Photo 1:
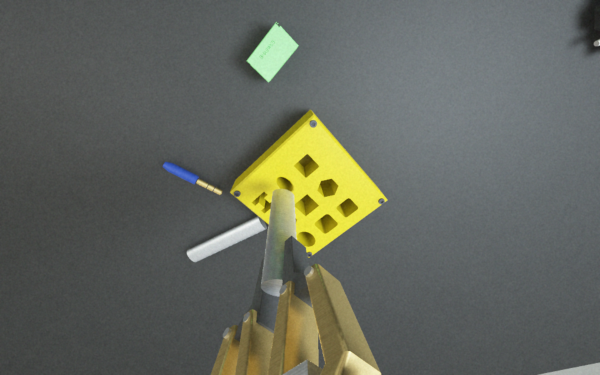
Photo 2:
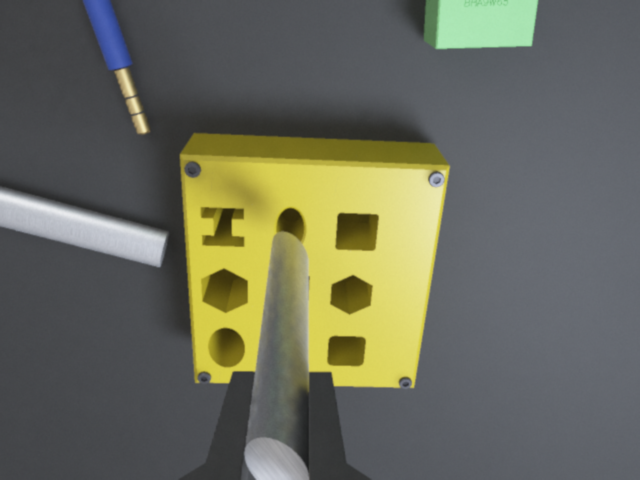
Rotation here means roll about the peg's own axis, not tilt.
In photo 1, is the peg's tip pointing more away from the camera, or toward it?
Away
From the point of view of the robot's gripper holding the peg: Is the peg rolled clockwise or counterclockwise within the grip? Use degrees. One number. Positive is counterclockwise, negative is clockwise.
30
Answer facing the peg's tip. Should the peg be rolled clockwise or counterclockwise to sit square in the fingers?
Counterclockwise
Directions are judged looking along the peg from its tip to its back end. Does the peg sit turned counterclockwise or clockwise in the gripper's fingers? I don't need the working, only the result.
Clockwise
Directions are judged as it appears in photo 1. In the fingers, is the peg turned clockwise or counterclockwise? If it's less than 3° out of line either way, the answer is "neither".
Counterclockwise
